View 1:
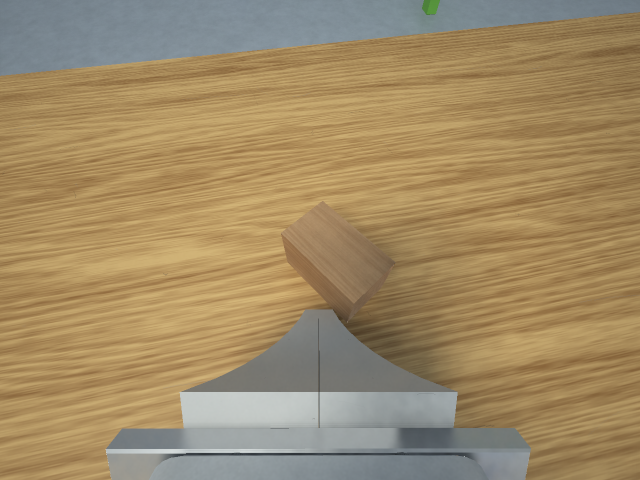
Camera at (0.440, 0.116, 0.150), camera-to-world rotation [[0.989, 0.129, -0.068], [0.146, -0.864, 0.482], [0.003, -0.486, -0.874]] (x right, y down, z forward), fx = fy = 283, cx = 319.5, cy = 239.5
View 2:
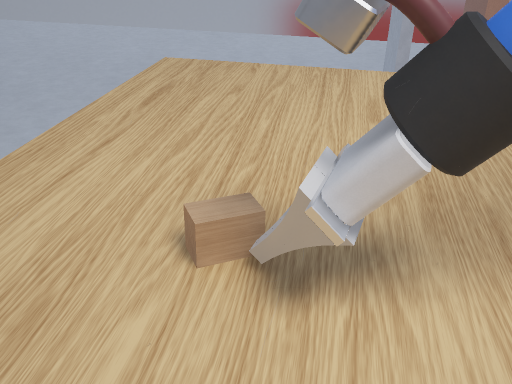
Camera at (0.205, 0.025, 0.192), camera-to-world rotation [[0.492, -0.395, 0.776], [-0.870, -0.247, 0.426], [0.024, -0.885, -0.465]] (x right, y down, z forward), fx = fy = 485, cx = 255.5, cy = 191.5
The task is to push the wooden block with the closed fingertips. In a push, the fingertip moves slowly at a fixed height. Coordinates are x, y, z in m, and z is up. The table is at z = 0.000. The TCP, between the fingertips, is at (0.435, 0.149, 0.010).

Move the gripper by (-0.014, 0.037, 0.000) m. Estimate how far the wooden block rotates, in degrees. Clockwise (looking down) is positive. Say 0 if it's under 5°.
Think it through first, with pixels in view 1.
The push goes from (318, 319) to (303, 250).
In view 1, it goes mostly up.
The center of mass is at (334, 262). Projected to the push's height, it's at (334, 267).
The push's line passes left of the center of mass.
Pushing up, left of the center of mass, turns it clockwise.
Answer: 20
